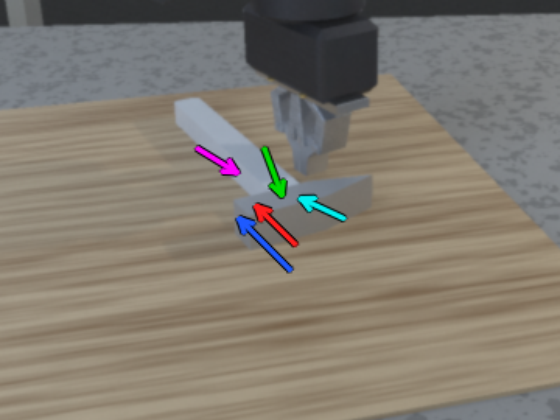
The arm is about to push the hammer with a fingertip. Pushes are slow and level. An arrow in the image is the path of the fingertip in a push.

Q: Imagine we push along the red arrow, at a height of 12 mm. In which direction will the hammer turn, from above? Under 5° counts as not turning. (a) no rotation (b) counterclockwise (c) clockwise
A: c
